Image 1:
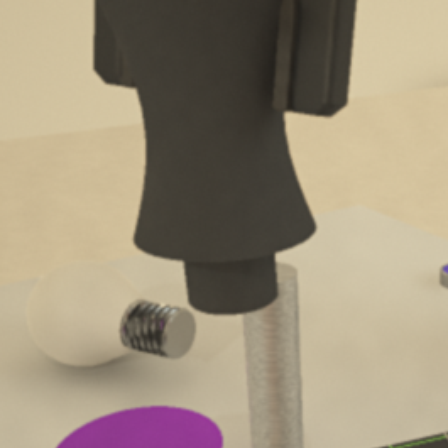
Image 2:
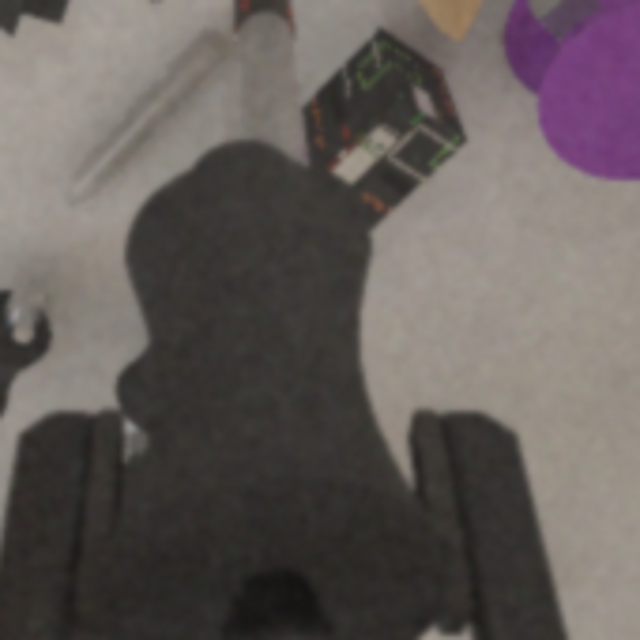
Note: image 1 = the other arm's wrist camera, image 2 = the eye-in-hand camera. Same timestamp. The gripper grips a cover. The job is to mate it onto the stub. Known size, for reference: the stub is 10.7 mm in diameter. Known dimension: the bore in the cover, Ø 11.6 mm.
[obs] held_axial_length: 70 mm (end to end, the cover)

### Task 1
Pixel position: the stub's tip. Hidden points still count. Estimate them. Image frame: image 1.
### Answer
(268, 272)
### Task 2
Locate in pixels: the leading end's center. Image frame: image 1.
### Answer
(233, 297)
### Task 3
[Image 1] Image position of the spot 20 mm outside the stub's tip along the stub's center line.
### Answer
(263, 168)
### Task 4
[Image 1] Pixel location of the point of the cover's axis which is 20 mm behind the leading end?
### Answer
(221, 182)
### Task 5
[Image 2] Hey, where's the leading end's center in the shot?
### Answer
(243, 184)
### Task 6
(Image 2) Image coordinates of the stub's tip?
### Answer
(281, 264)
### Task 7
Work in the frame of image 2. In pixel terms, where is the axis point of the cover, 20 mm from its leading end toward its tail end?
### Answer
(253, 311)
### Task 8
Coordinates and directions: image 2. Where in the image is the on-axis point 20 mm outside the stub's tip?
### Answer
(290, 396)
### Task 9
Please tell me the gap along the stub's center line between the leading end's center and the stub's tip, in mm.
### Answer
2.0
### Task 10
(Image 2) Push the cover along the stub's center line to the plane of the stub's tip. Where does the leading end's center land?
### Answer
(243, 173)
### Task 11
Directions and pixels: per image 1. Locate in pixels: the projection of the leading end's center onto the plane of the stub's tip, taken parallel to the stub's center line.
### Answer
(234, 308)
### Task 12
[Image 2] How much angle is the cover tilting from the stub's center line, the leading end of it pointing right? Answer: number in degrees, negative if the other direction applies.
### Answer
-2
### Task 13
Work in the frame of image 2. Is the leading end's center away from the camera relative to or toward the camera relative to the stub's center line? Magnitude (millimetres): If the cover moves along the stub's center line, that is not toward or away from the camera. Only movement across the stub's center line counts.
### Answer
16.1 mm toward
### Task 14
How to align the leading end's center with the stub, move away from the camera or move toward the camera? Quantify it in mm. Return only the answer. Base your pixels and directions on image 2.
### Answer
16.1 mm away
